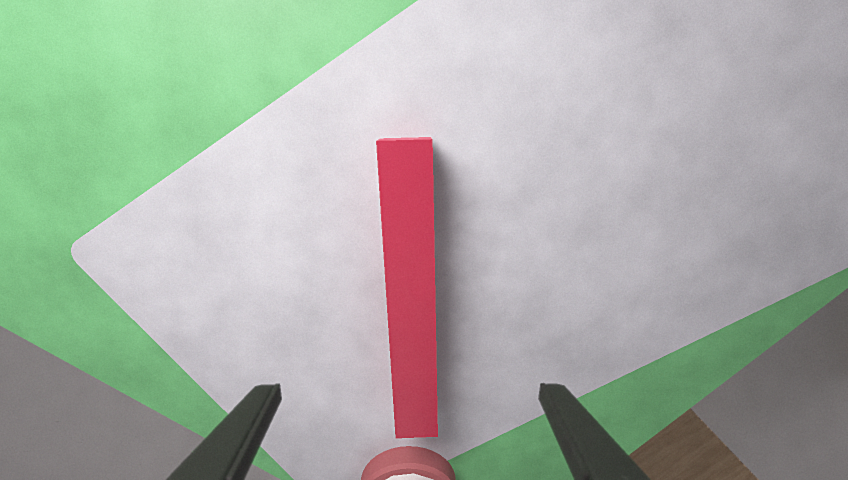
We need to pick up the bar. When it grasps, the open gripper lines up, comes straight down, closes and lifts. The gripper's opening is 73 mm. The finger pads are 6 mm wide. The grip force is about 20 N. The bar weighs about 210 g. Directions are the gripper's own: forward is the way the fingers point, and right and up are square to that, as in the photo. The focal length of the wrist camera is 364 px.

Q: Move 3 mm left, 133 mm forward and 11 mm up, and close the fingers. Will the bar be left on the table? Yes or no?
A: Yes

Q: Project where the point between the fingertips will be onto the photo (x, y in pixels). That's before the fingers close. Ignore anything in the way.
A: [408, 223]

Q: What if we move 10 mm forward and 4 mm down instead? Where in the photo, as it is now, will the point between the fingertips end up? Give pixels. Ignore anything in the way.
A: [411, 377]

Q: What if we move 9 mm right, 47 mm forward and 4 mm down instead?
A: [435, 317]
